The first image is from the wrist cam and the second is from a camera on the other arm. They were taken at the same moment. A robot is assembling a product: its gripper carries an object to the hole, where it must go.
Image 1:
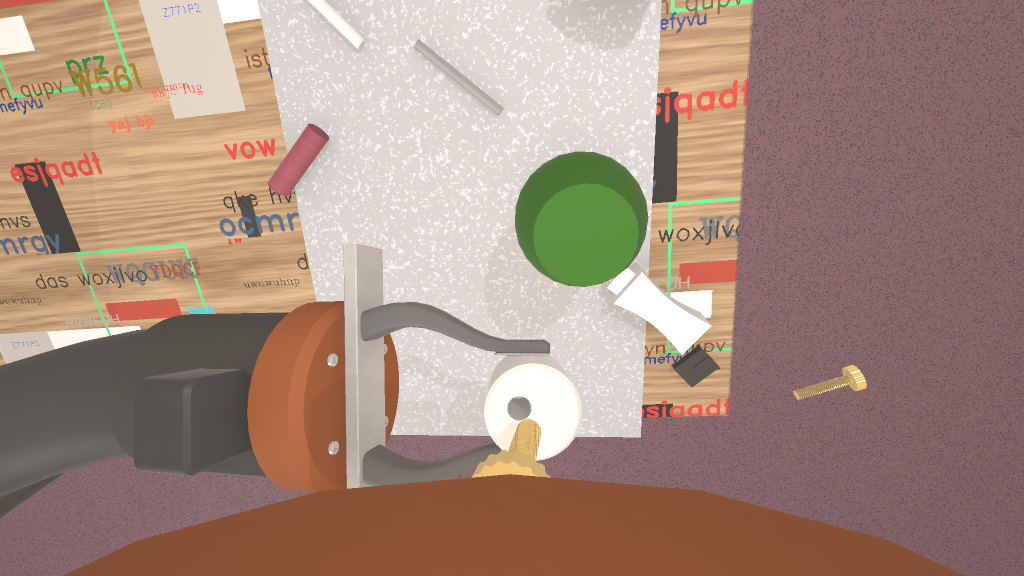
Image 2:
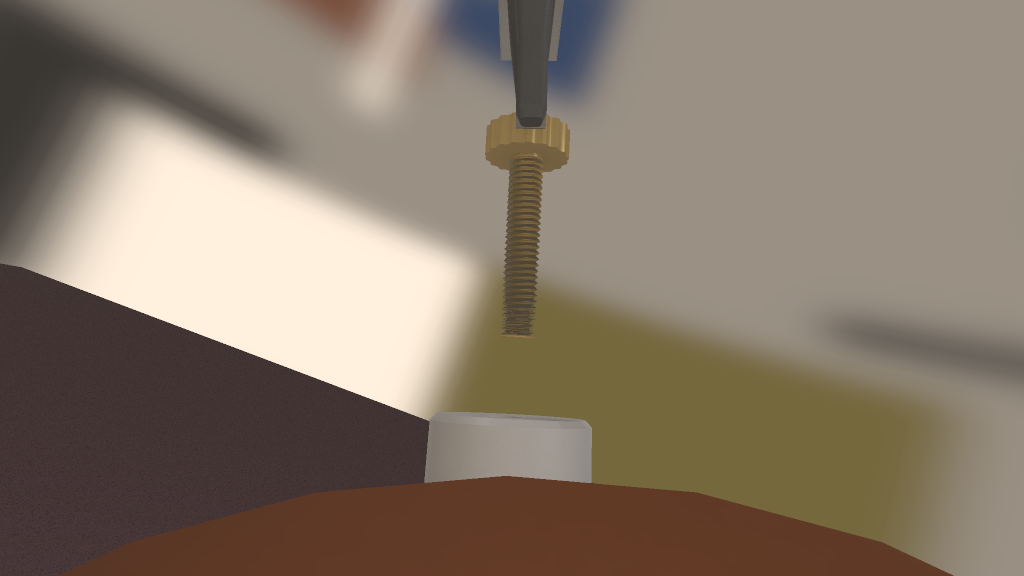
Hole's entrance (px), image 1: (519, 408)
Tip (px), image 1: (528, 431)
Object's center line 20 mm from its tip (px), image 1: (521, 455)
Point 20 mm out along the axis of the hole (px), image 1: (520, 426)
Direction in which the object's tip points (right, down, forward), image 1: [0.14, -0.03, 0.99]
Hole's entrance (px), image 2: (502, 416)
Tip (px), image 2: (517, 337)
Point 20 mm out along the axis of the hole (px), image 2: (507, 320)
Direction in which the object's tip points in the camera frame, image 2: [-0.05, 0.99, -0.10]
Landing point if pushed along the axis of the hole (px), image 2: (513, 416)
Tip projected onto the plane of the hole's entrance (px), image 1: (526, 415)
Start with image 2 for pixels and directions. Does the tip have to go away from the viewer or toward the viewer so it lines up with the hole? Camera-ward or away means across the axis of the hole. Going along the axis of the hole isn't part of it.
Toward
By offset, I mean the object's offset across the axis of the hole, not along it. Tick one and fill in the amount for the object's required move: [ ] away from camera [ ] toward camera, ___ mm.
Toward camera, 3 mm
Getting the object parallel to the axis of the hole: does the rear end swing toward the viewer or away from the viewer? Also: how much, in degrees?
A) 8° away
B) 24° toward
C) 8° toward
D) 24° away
A
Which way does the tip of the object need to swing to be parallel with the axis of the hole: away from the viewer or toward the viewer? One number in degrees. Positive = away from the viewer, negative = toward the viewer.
-8
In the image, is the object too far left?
No
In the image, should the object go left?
Yes
